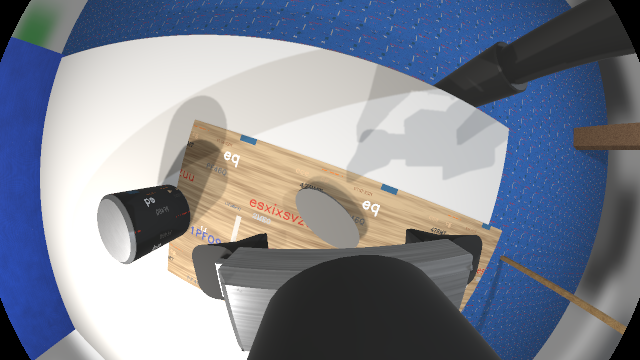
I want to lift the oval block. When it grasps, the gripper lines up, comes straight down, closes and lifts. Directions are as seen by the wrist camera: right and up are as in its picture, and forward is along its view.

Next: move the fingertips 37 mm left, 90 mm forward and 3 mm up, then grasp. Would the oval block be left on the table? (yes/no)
yes

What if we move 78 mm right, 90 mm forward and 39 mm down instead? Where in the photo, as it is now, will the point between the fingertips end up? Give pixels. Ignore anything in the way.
(395, 249)

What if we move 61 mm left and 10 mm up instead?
(253, 228)

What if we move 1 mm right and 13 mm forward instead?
(338, 238)

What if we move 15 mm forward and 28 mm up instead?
(336, 201)

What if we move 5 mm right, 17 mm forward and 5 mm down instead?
(342, 243)

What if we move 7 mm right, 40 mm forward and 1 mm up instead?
(342, 229)

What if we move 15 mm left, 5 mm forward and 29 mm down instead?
(317, 276)

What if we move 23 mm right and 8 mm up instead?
(369, 231)
